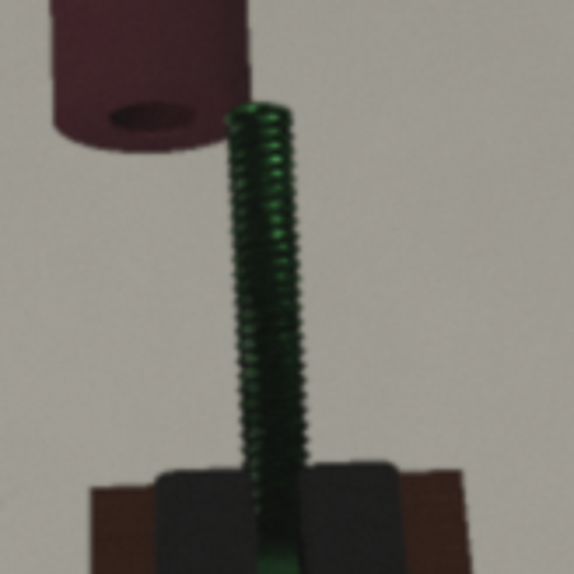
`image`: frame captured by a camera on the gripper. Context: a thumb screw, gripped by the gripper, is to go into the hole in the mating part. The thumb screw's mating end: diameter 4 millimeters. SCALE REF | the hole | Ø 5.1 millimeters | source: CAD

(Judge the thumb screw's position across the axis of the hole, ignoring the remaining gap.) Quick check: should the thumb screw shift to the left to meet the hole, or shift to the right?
It should shift to the left.

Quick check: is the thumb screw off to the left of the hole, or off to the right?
It's off to the right.

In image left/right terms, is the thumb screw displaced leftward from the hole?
No

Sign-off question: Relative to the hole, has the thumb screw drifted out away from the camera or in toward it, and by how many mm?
In toward the camera, 3 mm

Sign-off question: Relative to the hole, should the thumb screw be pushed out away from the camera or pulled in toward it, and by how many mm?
Out away from the camera, 3 mm

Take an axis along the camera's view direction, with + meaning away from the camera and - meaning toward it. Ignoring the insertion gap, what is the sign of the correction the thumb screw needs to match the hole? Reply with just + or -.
+
